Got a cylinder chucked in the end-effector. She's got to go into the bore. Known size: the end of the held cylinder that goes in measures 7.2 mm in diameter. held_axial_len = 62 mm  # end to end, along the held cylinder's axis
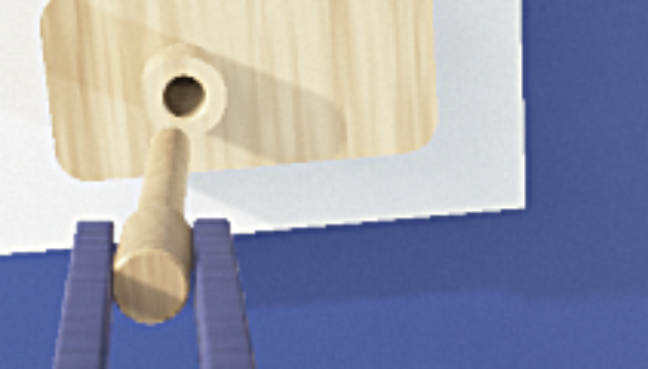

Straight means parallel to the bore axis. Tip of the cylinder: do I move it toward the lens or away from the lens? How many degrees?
Toward the lens, 2.1°
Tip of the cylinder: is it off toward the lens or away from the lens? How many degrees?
Away from the lens, 2.1°
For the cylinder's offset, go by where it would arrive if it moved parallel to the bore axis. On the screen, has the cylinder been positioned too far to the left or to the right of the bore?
It has been positioned too far to the left.
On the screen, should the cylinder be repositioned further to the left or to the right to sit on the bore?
It should be repositioned further to the right.
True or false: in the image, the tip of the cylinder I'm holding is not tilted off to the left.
True
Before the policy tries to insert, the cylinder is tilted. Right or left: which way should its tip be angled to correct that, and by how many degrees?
Left, 3.3 degrees
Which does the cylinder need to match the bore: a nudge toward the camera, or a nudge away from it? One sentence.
It needs a nudge toward the camera.
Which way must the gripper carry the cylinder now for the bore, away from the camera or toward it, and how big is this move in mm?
Toward the camera, 5.4 mm.
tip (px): [170, 146]
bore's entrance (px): [184, 98]
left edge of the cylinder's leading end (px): [150, 147]
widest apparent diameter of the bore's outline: 44 px
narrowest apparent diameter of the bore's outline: 42 px
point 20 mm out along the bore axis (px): [187, 130]
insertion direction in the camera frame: [0.03, -0.23, 0.97]
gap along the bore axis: 11.6 mm
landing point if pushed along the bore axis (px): [169, 127]
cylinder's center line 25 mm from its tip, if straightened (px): [173, 196]
